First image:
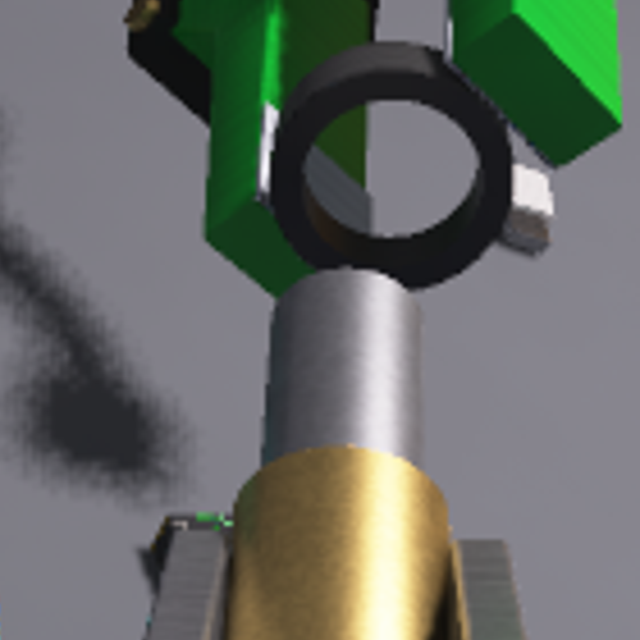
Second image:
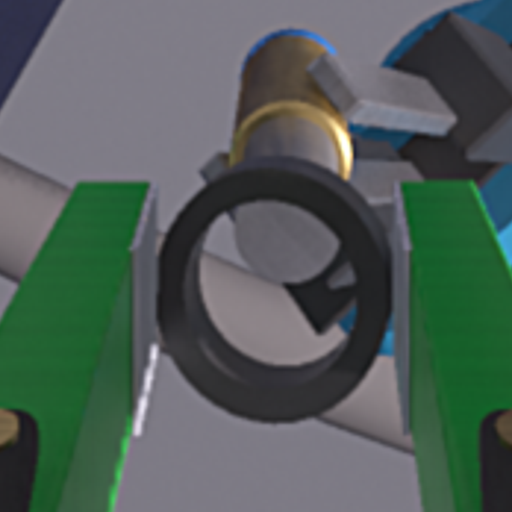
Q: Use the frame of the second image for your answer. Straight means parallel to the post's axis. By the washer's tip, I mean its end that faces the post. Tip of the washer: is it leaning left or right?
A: Right.
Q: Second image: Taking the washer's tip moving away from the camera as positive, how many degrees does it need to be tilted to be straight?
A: -9°
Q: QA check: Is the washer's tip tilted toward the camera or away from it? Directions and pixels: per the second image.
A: The tip is tilted 9° away from the camera.
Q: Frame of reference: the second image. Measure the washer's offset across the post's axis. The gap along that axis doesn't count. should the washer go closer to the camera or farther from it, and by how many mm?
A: farther from the camera, 6 mm
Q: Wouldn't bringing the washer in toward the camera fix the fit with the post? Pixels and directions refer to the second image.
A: No
